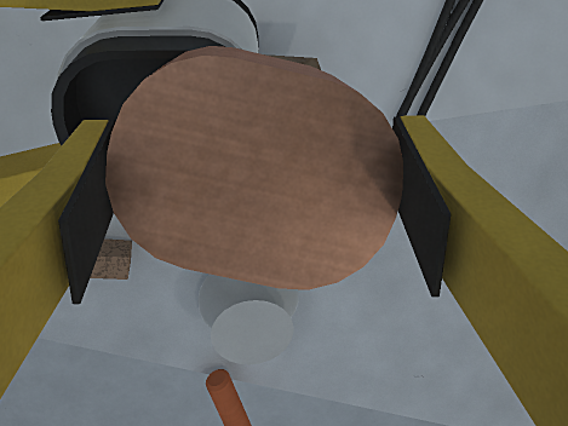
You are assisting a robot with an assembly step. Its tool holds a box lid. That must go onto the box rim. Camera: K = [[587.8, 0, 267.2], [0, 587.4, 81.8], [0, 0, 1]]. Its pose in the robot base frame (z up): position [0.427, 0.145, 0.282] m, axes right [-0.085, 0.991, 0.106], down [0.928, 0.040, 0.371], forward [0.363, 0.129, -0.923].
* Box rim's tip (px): (151, 116)
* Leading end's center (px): (252, 139)
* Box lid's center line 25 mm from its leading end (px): (256, 171)
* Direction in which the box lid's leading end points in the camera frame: [-0.05, -0.12, 0.99]
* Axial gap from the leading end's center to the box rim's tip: 6.4 mm
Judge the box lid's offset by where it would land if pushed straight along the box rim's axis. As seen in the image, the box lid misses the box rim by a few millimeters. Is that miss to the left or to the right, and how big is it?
To the right, 22.0 mm
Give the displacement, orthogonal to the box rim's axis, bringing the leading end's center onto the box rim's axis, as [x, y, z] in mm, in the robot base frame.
[-0.7, -22.0, -1.8]
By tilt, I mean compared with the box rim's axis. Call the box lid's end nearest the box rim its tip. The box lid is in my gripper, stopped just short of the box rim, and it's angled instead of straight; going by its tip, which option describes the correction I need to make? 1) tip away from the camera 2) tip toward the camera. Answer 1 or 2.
2
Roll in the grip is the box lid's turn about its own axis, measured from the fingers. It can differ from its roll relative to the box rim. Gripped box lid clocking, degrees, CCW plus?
-14°
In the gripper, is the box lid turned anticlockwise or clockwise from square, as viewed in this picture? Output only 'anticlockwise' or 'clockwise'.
clockwise
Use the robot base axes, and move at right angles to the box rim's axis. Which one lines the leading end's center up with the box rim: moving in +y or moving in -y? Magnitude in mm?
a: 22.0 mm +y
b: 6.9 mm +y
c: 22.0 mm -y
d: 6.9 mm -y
c
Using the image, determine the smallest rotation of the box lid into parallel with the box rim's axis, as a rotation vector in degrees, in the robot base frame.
[0, 15, 1]
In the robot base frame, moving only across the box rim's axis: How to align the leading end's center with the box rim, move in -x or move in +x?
-x
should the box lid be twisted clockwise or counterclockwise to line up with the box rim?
counterclockwise
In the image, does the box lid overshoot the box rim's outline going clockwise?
Yes.
